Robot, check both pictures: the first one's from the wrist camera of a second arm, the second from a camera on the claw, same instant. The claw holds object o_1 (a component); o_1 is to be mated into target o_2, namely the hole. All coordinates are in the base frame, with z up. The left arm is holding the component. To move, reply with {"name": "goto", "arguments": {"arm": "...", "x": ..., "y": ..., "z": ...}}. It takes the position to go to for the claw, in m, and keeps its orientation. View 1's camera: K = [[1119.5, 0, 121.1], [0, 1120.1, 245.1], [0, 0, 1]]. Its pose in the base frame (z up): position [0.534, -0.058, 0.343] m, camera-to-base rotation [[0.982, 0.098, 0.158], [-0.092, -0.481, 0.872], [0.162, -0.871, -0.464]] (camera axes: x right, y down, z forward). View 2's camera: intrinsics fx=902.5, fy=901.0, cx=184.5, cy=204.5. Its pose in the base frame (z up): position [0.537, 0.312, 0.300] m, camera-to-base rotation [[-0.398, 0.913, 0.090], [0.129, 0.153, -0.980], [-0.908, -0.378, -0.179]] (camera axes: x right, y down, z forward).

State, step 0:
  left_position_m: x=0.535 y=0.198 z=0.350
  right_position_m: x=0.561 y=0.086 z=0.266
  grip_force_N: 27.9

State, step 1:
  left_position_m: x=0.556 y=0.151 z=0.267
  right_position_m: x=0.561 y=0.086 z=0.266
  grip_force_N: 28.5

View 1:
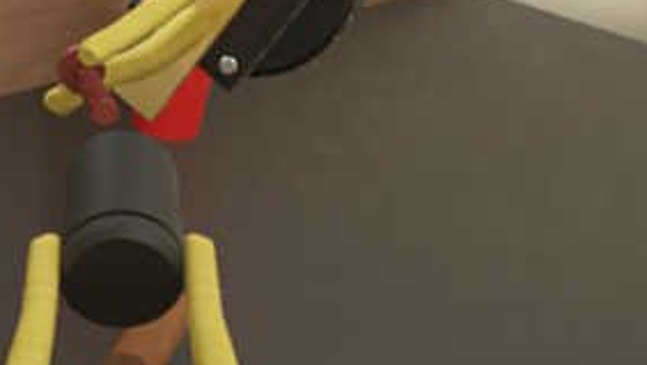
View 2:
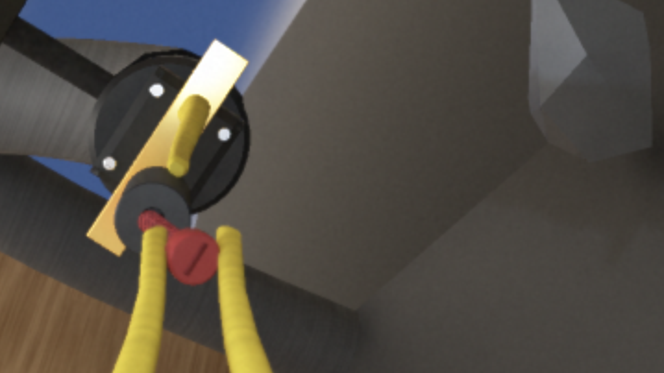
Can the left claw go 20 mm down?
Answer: {"name": "goto", "arguments": {"arm": "left", "x": 0.556, "y": 0.151, "z": 0.247}}

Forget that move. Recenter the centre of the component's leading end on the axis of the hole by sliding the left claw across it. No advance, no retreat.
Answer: {"name": "goto", "arguments": {"arm": "left", "x": 0.559, "y": 0.151, "z": 0.266}}

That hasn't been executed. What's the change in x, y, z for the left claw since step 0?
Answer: x=0.021 y=-0.047 z=-0.083
